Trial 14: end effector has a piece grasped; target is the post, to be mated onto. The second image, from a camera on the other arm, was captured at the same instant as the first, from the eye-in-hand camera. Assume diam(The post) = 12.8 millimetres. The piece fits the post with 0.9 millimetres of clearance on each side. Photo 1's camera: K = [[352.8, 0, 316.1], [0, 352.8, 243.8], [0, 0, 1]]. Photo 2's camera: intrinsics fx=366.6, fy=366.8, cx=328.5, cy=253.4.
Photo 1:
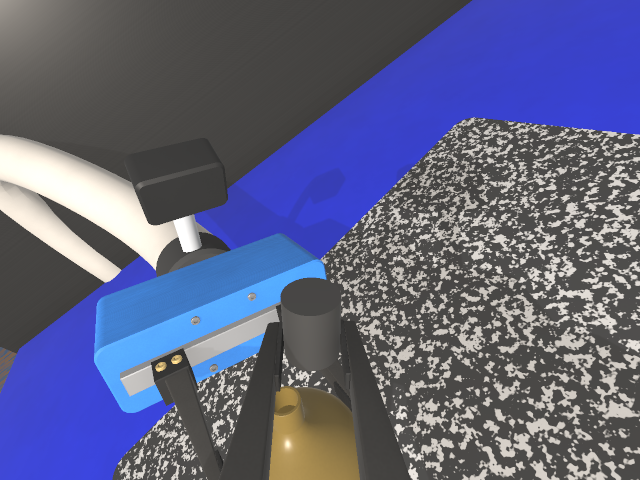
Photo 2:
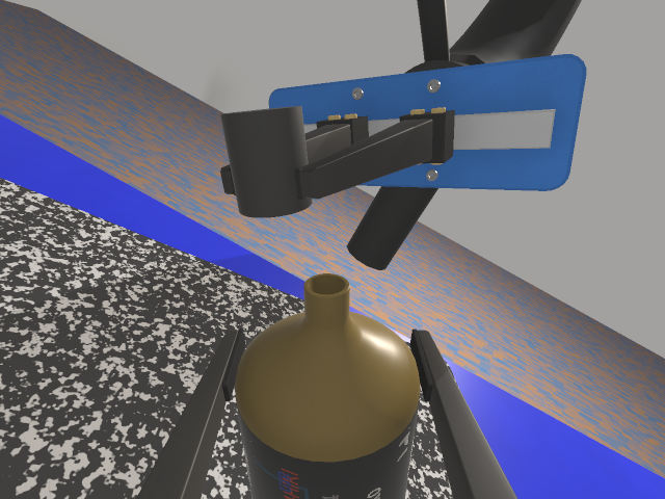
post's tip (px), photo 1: (283, 400)
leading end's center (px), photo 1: (312, 349)
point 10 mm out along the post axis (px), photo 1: (279, 382)
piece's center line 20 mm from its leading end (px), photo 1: (311, 303)
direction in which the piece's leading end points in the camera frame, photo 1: [0.01, 0.86, 0.51]
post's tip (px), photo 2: (326, 284)
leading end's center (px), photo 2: (276, 206)
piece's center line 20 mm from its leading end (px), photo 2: (263, 125)
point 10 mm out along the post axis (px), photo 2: (326, 251)
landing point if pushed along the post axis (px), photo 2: (281, 278)
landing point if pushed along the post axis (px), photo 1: (318, 389)

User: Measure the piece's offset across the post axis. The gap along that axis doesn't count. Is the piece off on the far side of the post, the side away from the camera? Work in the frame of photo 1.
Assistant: Yes

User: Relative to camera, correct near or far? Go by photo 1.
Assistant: Near

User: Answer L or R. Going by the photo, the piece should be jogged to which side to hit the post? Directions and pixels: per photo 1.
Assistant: L

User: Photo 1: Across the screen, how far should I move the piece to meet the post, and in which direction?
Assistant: 13 mm to the left

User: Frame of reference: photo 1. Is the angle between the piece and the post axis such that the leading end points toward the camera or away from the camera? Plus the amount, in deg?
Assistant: away, 2 deg

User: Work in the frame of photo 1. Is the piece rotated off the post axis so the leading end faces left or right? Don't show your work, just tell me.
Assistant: left

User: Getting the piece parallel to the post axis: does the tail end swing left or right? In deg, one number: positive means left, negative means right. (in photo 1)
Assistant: +6
